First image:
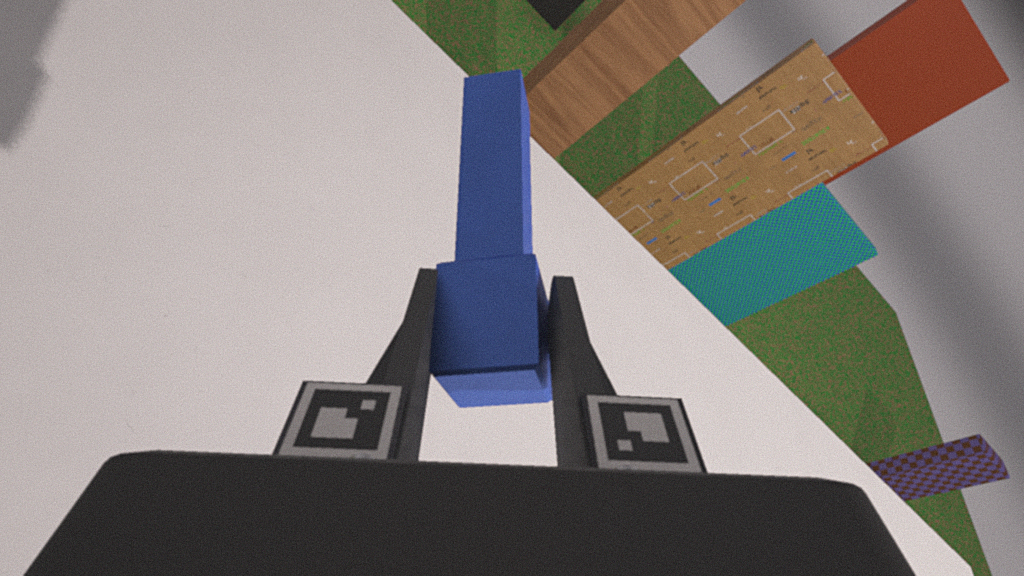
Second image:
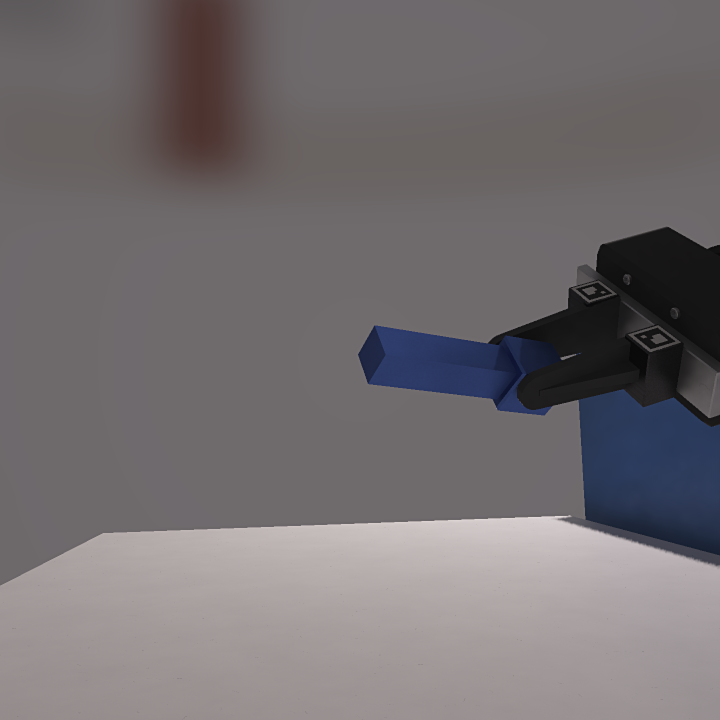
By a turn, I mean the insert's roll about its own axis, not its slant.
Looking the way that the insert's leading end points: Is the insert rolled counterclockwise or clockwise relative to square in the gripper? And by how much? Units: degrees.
counterclockwise, 14°

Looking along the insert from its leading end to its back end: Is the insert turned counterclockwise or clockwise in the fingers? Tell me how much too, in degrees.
clockwise, 14°

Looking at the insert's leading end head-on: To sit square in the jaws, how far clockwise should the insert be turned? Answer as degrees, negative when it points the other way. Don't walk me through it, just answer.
-14
